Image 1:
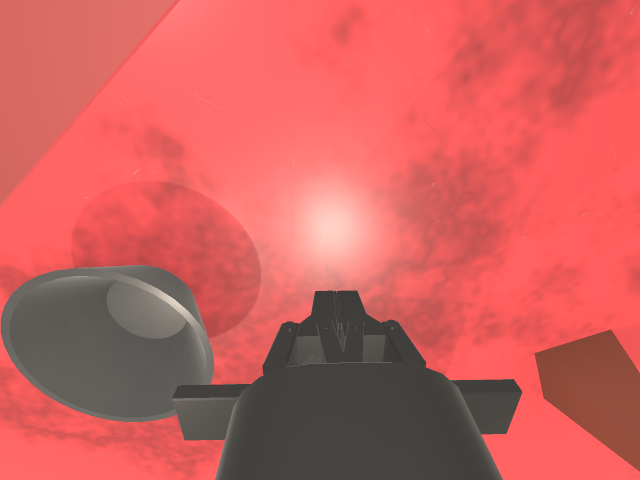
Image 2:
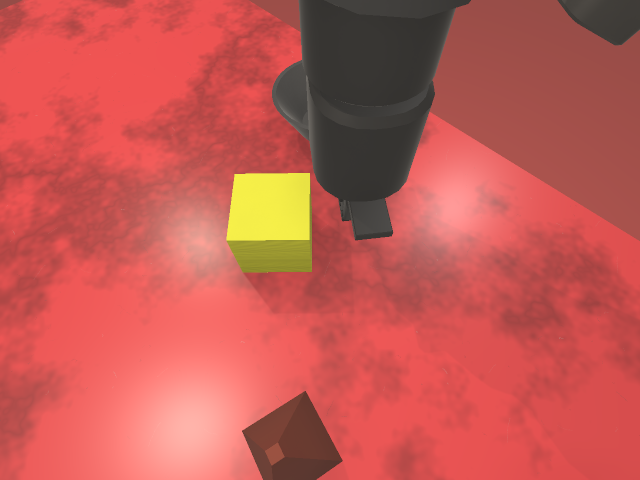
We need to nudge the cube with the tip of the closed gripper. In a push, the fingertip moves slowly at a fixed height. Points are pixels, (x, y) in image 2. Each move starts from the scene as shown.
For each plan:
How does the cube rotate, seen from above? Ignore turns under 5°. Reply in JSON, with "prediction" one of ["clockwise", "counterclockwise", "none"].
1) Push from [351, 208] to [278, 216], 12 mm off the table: {"prediction": "counterclockwise"}
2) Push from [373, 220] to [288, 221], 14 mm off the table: {"prediction": "counterclockwise"}
